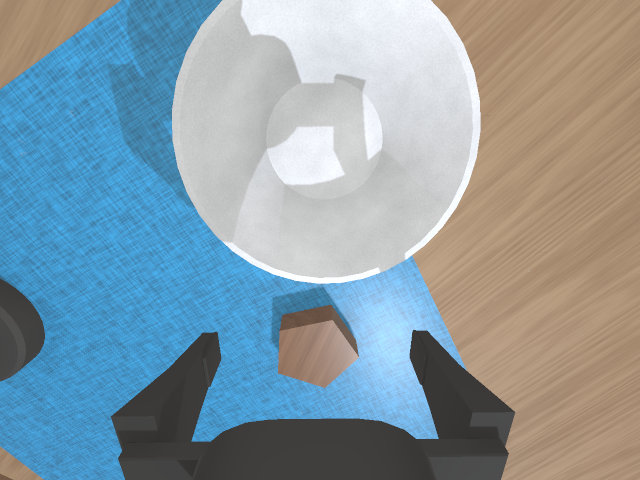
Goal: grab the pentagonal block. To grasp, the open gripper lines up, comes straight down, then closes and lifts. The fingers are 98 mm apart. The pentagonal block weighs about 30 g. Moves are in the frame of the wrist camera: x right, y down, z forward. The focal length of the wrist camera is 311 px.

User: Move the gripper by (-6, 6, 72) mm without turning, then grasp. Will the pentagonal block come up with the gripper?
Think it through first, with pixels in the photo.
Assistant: Open fingertips: (242, 320) and (374, 319)
Their height above the table: 8 mm
Way in: clear.
The fingers overlap it by 12 mm from their tips.
Width at the pads: 47 mm
Once gripped, the pads press on it about 20° from head-on.
Weight: about 30 g
Center of mass: (314, 345), 22 mm horizontally from the middle of where it's gripped
The pads can hold that.
Answer: Yes

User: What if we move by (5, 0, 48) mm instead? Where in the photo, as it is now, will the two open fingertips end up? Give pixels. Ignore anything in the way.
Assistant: (250, 321) and (397, 319)

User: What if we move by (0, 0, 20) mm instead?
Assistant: (231, 333) and (400, 331)
